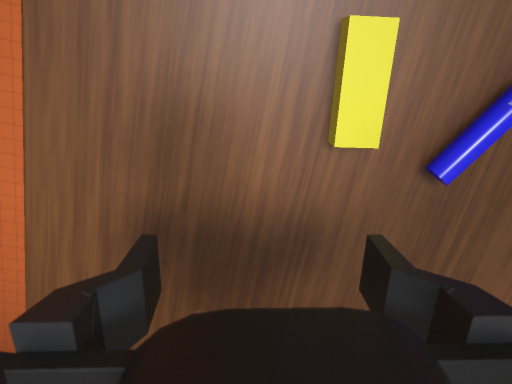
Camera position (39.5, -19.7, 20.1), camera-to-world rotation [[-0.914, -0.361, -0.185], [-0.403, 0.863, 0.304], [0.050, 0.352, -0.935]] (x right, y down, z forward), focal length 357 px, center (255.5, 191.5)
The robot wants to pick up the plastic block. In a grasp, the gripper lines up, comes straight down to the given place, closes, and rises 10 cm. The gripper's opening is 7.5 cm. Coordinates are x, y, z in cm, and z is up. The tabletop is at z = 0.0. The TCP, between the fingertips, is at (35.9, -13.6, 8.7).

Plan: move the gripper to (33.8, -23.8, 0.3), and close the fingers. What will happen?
It's held firmly, and lifts cleanly.

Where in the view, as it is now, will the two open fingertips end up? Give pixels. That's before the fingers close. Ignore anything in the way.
(297, 25) and (440, 30)

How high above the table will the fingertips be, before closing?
0.3 cm

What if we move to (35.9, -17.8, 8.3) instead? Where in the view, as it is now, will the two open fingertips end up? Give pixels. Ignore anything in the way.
(202, 155) and (418, 158)

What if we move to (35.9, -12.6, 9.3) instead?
(147, 294) and (355, 292)

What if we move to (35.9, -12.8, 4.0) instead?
(174, 224) and (324, 224)

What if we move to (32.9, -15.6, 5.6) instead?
(254, 210) and (419, 211)
